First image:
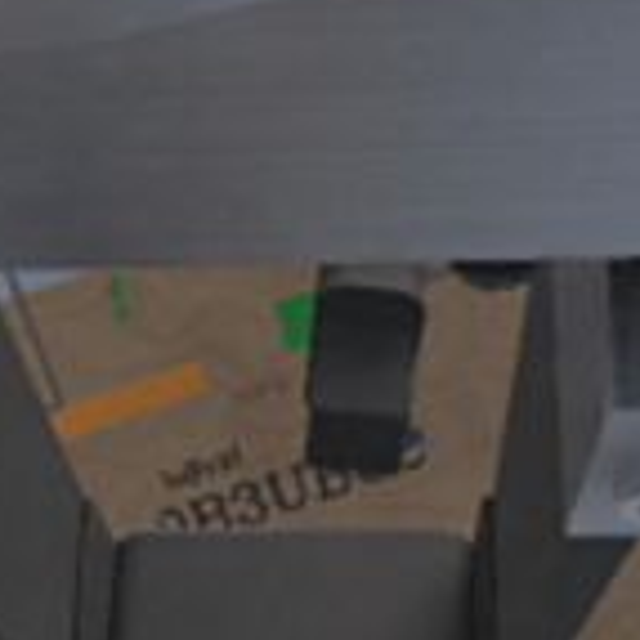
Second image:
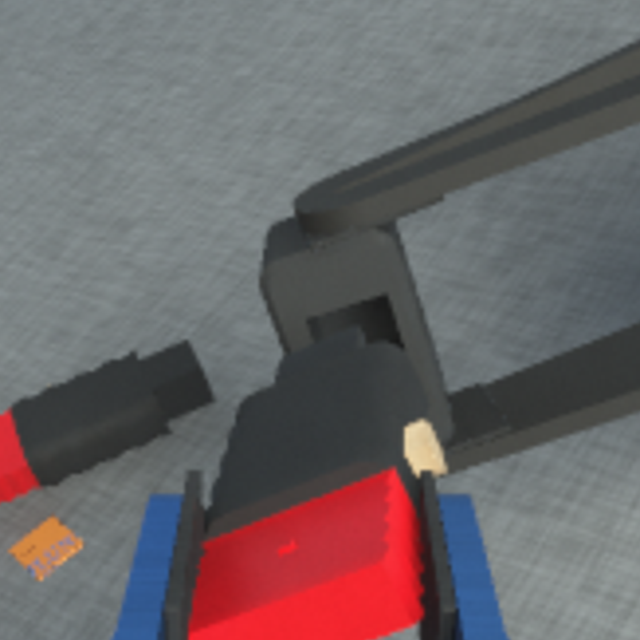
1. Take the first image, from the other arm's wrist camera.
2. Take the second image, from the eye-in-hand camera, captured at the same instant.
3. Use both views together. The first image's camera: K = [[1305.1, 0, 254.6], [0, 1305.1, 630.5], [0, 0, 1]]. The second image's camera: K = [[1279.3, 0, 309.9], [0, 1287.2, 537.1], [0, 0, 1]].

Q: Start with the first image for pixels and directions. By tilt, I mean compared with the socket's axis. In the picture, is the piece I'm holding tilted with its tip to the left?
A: Yes
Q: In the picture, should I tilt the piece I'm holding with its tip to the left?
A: No
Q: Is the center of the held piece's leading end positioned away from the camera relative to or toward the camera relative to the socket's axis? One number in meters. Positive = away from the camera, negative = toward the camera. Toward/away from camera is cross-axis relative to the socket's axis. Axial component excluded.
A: 0.0027
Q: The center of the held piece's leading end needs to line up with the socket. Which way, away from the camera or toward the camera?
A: toward
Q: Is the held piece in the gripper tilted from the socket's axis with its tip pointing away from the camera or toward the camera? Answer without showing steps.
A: toward
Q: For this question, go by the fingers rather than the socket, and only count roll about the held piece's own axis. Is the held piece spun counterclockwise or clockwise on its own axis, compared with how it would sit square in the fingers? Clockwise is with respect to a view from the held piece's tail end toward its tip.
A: counterclockwise
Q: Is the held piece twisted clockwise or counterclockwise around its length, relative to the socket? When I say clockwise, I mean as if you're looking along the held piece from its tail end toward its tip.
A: counterclockwise
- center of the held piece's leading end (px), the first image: (355, 443)
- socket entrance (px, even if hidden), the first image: (321, 566)
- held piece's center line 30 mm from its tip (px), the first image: (368, 287)
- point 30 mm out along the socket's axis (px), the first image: (325, 384)
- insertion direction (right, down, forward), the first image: [-0.04, 0.89, -0.45]
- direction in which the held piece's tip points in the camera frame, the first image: [-0.10, 0.87, -0.49]
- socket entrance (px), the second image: (359, 344)
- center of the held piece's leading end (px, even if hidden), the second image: (337, 376)
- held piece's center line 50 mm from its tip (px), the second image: (315, 514)
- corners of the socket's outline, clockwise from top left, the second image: (305, 319), (387, 293), (411, 369), (332, 394)
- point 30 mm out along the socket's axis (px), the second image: (362, 414)
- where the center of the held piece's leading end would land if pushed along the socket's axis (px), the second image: (337, 328)
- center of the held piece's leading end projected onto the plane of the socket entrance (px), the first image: (353, 577)
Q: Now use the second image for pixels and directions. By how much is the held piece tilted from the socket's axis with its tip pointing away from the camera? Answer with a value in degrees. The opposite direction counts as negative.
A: 2
